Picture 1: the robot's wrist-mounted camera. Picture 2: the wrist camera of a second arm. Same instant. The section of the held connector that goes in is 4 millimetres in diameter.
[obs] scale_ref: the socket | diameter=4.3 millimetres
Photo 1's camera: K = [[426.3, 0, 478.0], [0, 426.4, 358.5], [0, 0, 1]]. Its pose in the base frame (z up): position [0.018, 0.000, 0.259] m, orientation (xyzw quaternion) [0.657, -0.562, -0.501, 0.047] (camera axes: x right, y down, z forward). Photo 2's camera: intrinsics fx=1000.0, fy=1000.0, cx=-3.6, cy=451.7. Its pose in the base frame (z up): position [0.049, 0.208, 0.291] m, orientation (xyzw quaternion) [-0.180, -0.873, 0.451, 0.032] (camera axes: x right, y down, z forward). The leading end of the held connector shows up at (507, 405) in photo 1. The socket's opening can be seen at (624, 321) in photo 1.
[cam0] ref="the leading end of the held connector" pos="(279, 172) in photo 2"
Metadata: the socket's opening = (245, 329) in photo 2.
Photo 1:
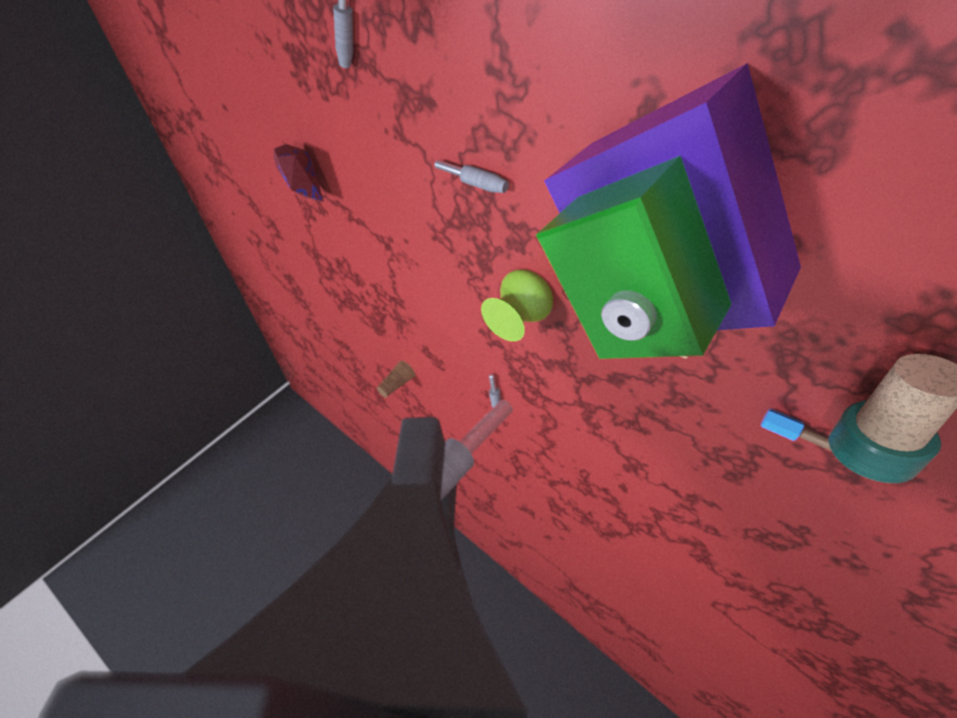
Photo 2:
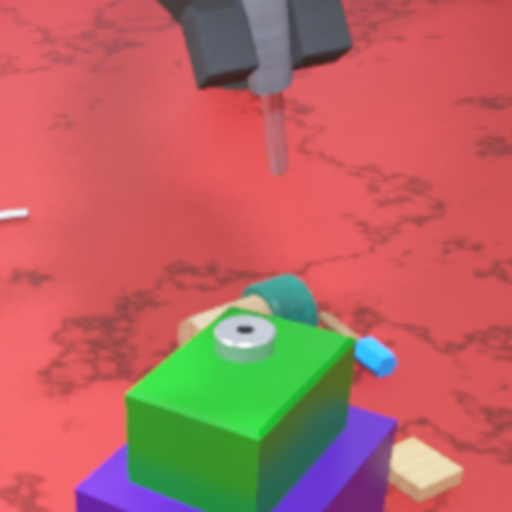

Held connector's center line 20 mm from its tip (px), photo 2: (270, 75)
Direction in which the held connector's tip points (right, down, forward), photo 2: [0.26, 0.75, 0.61]
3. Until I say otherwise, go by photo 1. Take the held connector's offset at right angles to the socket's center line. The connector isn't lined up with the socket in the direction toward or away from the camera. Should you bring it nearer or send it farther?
Nearer
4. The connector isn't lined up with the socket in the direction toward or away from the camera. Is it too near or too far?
Too far
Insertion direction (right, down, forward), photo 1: [0.61, -0.62, 0.49]
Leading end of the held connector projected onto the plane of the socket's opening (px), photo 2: (267, 350)
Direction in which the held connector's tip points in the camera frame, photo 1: [0.61, -0.51, 0.60]
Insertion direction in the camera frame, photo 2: [0.11, 0.80, 0.59]
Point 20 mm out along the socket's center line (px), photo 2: (248, 251)
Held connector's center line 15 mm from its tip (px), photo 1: (468, 444)
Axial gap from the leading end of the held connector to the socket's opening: 41.7 mm
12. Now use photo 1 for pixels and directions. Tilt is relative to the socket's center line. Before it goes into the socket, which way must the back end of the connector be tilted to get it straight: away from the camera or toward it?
The back end must be tilted 8.6° away from the camera.
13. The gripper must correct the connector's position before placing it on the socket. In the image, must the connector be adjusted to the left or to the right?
To the right
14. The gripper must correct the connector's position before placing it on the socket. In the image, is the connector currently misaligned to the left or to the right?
To the left
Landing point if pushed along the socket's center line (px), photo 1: (589, 307)
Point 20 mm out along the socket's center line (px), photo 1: (590, 366)
